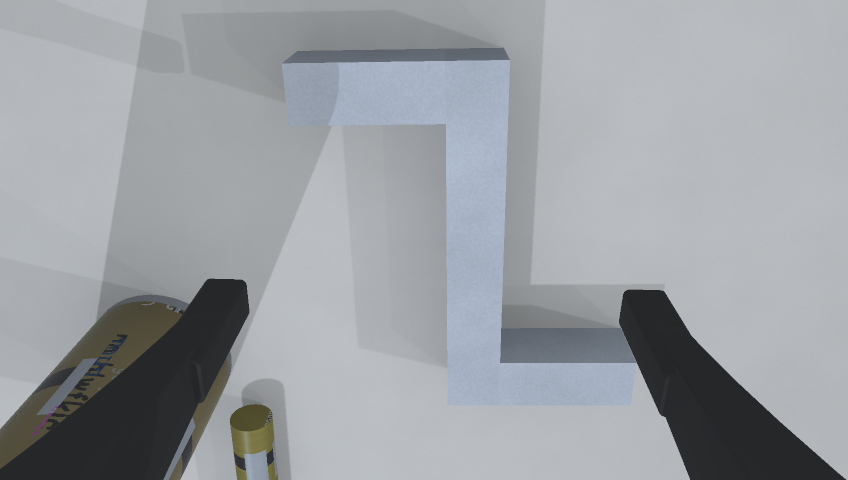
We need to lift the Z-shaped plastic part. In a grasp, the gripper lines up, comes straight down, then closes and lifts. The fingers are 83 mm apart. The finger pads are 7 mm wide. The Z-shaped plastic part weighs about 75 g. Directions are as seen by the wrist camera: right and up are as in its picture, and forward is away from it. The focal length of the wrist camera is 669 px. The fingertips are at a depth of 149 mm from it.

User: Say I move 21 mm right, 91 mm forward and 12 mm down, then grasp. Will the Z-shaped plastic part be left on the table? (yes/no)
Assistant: no

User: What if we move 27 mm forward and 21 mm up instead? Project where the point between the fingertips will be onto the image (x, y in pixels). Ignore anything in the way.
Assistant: [432, 213]

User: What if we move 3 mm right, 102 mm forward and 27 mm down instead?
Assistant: [436, 347]

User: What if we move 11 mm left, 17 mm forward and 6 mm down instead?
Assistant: [386, 321]

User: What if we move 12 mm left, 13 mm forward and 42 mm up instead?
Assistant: [385, 123]

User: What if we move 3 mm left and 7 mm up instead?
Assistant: [418, 272]

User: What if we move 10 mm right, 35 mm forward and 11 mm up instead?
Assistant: [469, 249]

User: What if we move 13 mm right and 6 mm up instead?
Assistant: [490, 275]
